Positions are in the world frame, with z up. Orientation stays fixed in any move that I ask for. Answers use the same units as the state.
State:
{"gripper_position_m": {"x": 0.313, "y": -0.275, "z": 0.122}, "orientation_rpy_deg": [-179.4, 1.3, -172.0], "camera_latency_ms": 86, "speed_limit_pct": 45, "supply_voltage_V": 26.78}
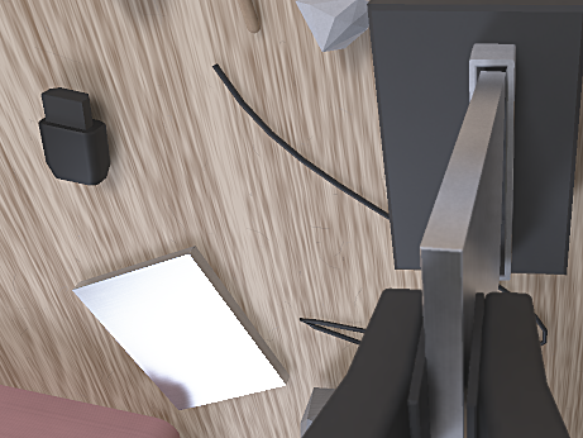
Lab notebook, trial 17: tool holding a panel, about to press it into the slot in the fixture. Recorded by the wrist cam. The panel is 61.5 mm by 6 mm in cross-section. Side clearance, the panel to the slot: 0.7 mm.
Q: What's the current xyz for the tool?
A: {"x": 0.313, "y": -0.275, "z": 0.122}
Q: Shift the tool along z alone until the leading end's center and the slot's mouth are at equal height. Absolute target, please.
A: {"x": 0.313, "y": -0.275, "z": 0.119}
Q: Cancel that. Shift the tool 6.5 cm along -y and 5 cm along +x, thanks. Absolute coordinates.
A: {"x": 0.363, "y": -0.340, "z": 0.122}
